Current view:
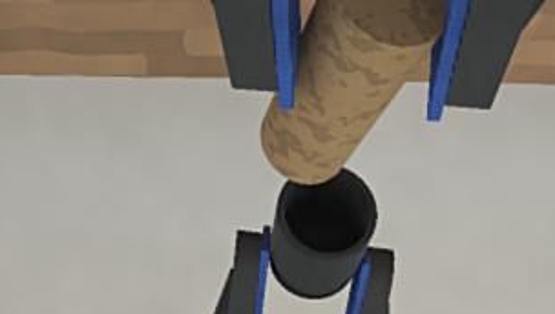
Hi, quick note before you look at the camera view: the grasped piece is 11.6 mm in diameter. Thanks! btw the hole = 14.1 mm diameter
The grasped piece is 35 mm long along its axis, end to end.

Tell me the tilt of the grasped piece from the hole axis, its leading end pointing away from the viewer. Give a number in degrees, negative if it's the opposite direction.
1
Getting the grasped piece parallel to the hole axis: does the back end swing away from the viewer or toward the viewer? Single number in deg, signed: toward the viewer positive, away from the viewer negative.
-1
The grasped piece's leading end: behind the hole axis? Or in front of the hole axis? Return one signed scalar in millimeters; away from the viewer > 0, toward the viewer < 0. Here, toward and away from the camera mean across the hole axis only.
-4
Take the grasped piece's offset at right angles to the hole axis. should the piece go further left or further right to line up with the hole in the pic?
further right
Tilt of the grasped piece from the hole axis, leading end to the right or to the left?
Left
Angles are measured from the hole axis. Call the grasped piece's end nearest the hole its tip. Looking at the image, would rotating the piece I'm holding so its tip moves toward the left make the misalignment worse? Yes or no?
Yes
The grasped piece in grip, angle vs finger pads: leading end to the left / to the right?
Left
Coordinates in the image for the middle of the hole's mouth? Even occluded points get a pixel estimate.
(327, 211)
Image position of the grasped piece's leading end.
(305, 139)
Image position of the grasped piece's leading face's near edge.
(293, 181)
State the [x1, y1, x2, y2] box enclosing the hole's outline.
[284, 169, 370, 253]
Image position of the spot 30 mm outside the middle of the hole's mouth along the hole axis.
(356, 122)
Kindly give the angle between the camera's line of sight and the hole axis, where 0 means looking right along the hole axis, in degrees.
23
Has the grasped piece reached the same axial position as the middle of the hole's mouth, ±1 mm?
No
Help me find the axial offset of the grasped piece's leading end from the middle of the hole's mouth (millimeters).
30
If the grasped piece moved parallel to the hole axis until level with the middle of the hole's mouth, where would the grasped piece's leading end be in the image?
(286, 225)
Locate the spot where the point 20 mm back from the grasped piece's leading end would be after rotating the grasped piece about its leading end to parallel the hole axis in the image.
(324, 51)
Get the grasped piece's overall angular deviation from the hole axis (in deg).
8
